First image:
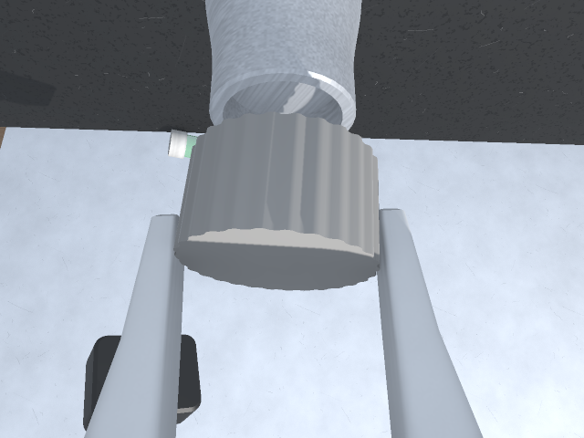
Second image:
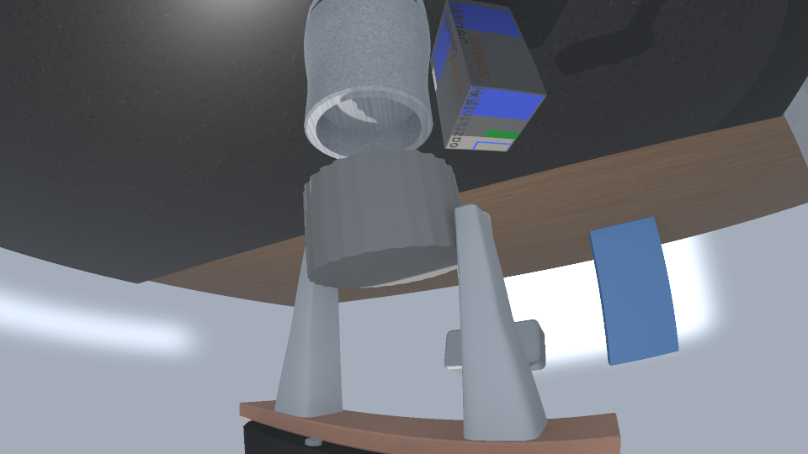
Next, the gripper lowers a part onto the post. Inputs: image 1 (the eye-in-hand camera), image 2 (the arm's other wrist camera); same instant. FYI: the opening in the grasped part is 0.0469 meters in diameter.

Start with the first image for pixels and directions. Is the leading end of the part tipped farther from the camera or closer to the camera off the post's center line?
Farther

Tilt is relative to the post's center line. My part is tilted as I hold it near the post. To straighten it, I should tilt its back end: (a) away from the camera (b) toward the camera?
a

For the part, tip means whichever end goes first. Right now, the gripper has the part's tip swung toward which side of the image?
Right

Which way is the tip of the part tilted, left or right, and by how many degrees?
Right, 4 degrees

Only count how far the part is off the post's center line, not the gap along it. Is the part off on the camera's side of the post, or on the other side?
the camera's side

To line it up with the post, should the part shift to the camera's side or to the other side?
the other side
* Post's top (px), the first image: [282, 120]
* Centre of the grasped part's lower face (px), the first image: [284, 169]
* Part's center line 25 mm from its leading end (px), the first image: [277, 253]
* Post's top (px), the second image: [368, 131]
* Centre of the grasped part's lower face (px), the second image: [379, 190]
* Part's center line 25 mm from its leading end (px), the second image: [389, 260]
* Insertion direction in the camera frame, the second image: [-0.06, -0.94, 0.33]
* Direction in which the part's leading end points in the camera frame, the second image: [-0.14, -0.94, 0.32]
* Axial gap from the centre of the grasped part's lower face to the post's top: 21 mm
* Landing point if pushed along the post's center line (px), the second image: [377, 140]
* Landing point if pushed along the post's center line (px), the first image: [285, 107]

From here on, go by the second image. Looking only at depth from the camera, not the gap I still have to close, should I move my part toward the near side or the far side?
Toward the near side.
